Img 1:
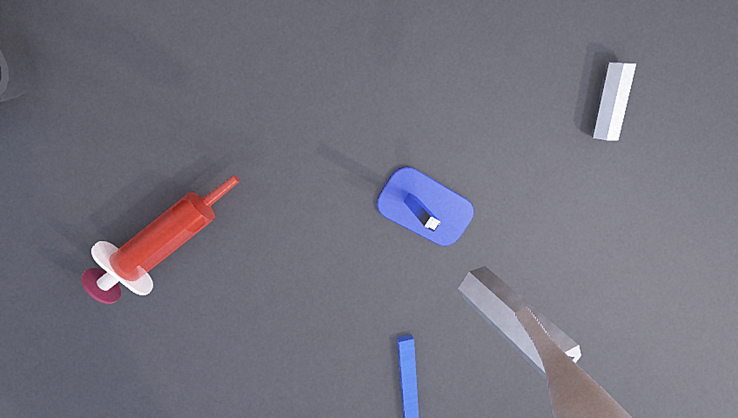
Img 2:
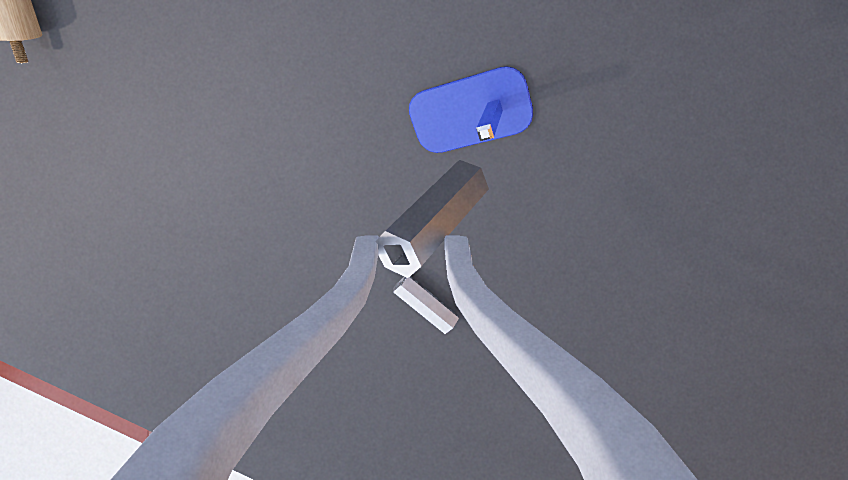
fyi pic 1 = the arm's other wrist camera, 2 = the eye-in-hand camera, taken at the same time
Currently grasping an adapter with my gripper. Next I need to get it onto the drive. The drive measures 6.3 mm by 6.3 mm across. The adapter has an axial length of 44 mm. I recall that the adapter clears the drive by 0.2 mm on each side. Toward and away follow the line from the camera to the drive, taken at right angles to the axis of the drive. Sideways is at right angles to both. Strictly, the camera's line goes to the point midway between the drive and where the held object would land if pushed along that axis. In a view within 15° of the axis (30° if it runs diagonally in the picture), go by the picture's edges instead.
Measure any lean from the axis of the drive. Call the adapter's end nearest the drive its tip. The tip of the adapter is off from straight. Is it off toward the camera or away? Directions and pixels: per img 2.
toward

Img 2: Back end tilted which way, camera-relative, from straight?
Away from the camera.

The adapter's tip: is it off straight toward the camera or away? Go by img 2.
Toward, by 12°.

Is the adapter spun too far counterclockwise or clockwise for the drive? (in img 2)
Counterclockwise

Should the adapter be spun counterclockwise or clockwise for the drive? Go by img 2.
Clockwise

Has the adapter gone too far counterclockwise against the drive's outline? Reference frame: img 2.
Yes

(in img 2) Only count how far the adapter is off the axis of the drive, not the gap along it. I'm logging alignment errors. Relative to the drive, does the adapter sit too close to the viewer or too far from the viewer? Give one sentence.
It sits too close to the viewer.

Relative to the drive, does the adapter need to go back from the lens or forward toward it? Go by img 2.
Back from the lens, 3.2 mm.

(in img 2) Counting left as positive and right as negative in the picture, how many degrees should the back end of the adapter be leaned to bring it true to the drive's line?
-15°

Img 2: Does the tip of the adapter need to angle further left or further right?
Further left
